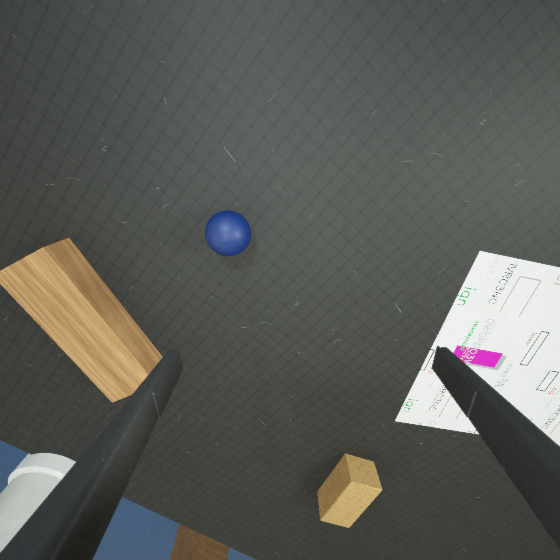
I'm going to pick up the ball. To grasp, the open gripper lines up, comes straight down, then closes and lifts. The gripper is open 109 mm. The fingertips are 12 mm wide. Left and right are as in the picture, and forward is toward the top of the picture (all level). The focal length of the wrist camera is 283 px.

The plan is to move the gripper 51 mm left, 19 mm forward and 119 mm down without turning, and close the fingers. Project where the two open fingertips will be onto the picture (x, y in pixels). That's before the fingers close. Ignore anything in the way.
(163, 241) and (300, 240)

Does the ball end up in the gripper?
Yes

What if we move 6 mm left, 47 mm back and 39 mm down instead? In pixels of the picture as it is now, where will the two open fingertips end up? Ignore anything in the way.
(203, 378) and (377, 377)

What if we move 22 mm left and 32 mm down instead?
(159, 319) and (362, 318)

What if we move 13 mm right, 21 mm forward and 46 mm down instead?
(226, 274) and (423, 272)
